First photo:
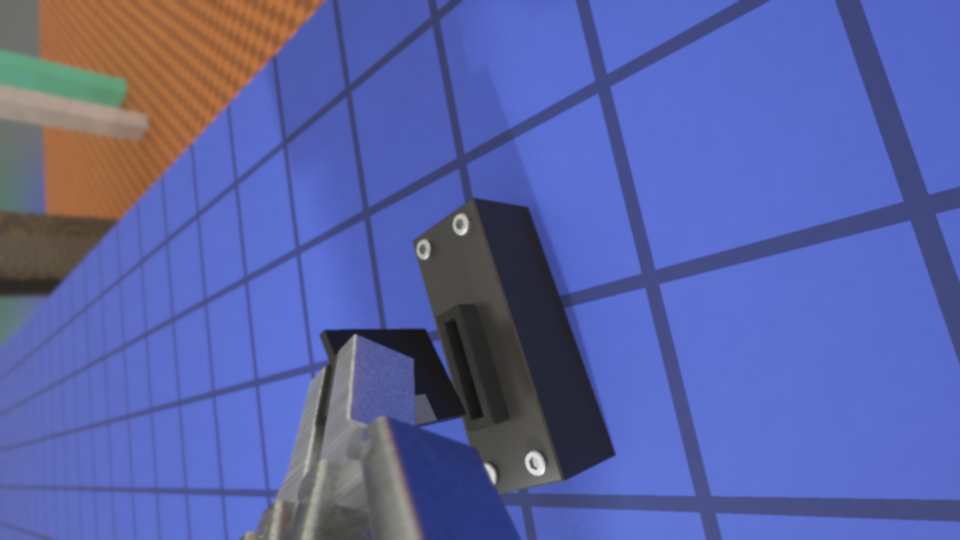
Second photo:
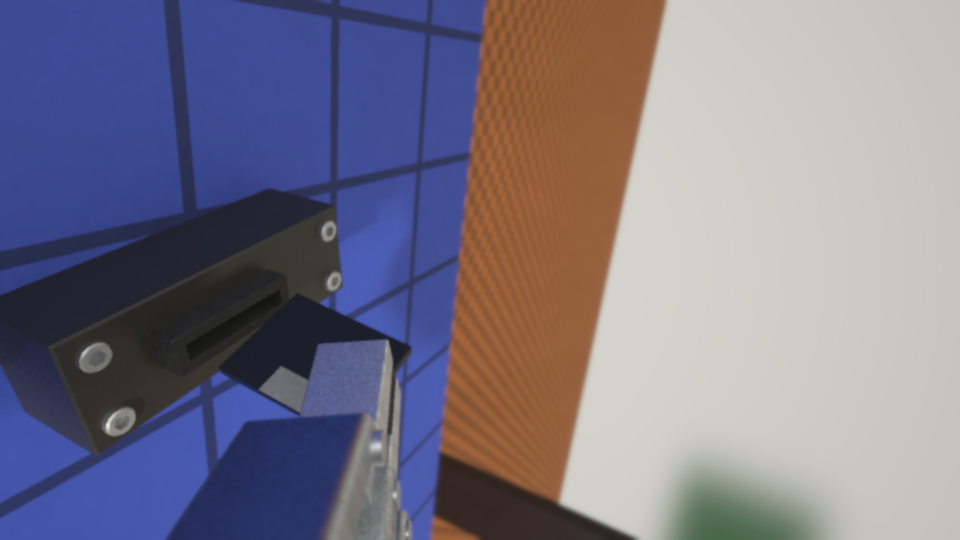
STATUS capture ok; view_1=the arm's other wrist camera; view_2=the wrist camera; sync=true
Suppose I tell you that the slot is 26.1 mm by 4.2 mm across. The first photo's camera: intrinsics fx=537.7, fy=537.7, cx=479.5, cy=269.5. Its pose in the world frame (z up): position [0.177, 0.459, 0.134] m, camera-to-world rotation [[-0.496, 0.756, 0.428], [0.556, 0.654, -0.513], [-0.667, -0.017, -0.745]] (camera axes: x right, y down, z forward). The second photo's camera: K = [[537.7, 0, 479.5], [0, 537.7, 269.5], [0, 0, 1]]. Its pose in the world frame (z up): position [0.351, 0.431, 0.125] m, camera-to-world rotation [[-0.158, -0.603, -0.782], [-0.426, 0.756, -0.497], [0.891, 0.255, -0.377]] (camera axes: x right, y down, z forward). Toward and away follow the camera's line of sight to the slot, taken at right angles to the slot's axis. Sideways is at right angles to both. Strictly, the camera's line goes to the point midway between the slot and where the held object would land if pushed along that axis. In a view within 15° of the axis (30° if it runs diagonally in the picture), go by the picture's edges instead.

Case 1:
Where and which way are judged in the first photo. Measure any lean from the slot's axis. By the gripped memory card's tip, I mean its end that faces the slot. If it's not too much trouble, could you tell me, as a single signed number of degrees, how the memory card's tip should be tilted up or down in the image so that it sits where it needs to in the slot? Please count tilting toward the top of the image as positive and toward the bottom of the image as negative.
+2.2°

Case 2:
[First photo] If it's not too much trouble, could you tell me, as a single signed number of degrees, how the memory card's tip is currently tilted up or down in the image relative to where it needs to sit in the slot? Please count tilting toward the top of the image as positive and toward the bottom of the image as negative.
-2.2°

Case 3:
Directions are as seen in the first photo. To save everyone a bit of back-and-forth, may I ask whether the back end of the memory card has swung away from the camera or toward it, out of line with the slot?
Toward

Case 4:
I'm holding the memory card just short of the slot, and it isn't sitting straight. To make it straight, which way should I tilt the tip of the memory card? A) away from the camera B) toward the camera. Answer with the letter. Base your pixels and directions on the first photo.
B

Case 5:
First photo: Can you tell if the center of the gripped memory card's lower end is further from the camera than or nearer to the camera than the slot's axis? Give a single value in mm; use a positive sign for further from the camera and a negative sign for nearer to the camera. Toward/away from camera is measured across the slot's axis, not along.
0.3

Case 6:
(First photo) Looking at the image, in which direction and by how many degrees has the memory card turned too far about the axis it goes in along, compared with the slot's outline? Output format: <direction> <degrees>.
counterclockwise 13.6

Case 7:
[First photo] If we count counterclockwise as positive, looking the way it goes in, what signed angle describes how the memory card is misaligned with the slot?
13.6°
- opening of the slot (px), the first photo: (462, 367)
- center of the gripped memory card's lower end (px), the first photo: (443, 371)
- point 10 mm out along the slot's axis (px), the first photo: (434, 372)
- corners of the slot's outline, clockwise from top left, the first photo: (443, 322), (454, 317), (483, 416), (471, 420)
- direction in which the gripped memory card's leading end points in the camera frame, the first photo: [0.58, 0.08, 0.81]
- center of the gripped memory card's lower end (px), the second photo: (260, 330)
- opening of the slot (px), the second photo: (239, 322)
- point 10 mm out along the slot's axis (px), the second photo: (272, 335)
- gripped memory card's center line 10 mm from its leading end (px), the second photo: (296, 348)
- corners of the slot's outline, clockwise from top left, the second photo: (186, 345), (280, 288), (283, 303), (190, 361)
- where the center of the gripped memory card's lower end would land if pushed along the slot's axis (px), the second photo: (238, 321)
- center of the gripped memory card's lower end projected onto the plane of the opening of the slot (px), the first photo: (462, 368)

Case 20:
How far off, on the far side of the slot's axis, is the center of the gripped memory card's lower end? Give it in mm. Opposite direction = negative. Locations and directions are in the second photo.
-0.3
